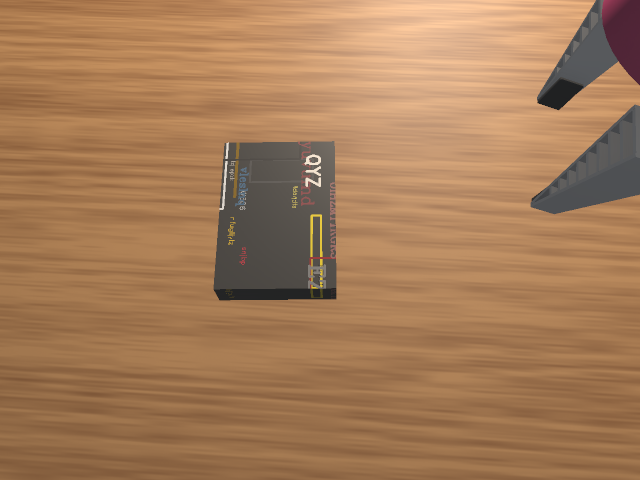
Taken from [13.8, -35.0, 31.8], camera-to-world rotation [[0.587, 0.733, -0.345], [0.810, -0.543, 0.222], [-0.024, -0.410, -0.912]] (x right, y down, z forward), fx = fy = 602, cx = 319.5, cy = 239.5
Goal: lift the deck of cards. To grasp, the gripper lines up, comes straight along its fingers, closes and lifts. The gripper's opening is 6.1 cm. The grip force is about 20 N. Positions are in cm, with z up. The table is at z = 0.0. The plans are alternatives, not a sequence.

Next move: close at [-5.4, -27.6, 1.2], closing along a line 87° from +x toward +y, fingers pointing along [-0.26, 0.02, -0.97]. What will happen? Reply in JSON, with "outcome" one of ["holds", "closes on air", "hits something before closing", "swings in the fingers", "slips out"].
{"outcome": "slips out"}

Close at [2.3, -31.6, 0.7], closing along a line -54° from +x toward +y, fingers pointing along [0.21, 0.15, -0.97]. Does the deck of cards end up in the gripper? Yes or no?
No
